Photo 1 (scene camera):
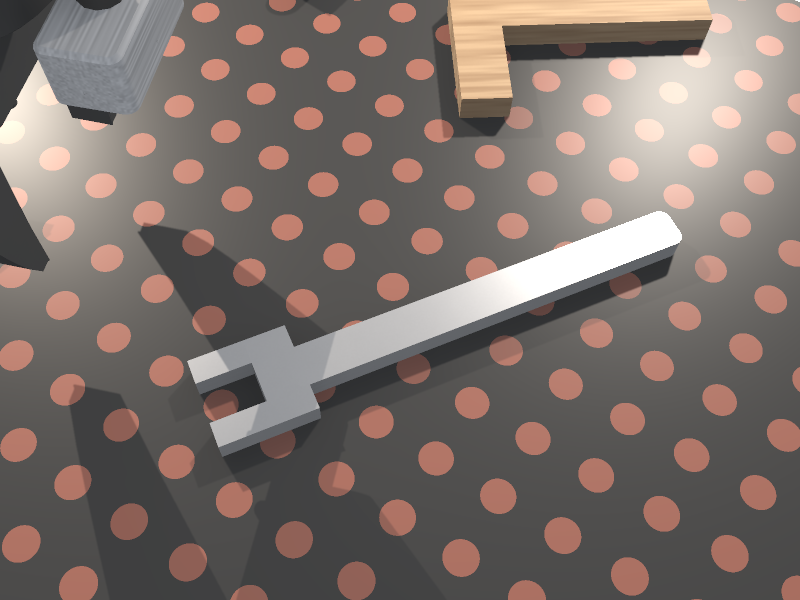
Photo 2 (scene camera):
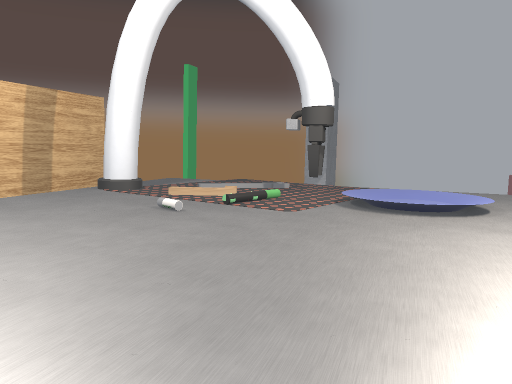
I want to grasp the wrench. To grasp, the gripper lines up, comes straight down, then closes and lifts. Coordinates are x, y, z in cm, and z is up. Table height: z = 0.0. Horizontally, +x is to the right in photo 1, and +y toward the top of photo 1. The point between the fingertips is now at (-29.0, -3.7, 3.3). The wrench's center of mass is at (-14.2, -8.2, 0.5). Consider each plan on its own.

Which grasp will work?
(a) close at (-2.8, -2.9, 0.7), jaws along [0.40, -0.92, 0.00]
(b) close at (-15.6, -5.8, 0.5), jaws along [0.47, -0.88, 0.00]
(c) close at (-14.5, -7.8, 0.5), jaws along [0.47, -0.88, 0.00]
(c)

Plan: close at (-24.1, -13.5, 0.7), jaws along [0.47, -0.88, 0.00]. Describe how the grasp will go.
The fingers miss it, and close on air.

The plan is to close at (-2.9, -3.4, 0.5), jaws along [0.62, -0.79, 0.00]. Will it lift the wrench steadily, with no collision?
No

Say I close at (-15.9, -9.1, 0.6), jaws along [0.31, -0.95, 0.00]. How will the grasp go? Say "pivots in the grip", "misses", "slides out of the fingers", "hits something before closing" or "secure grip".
secure grip

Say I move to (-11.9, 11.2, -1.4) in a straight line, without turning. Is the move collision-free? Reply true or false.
false

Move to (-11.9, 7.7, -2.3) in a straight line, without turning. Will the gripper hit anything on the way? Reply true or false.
true

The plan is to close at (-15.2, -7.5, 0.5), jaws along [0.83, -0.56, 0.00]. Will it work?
Yes

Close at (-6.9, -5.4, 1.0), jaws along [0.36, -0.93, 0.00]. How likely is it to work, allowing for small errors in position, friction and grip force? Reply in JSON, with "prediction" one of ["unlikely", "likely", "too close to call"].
{"prediction": "too close to call"}

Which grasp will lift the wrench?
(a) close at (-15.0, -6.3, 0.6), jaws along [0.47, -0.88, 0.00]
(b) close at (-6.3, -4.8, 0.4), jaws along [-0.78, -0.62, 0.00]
(a)

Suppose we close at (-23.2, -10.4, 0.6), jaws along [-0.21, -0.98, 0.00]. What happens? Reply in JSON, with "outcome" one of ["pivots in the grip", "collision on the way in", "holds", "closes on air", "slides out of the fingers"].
{"outcome": "pivots in the grip"}
